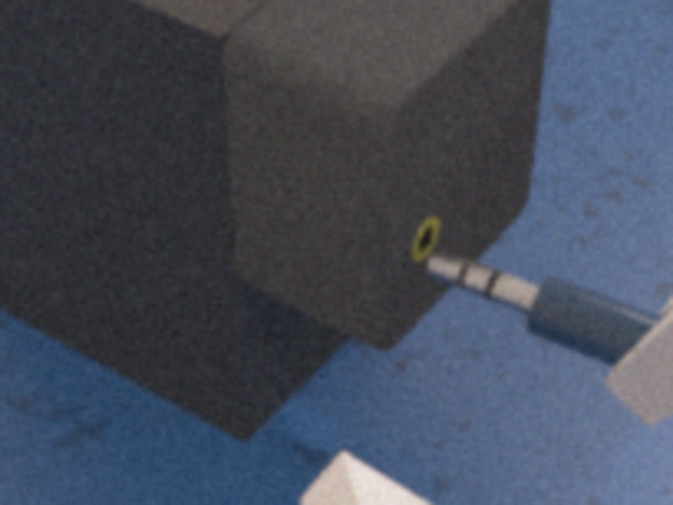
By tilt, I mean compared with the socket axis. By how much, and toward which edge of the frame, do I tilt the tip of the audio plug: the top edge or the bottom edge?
4° toward the top edge

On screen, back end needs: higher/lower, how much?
Lower, 4°

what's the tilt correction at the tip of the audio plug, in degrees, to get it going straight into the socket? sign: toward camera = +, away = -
-4°

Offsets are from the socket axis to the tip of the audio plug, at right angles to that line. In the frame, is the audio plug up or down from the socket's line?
It's down from the line in the frame.

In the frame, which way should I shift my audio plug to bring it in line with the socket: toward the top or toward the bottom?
top

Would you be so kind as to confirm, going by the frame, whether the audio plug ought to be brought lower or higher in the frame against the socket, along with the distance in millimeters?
Higher, 2 mm

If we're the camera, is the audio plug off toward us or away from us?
toward us

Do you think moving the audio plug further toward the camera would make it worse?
Yes

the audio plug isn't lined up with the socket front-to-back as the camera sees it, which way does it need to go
back, away from the camera
